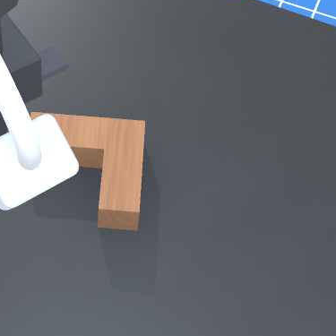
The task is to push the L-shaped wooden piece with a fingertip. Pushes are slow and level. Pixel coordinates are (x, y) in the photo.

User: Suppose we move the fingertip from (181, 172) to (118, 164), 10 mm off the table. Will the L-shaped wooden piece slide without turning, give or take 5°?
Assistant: Yes.
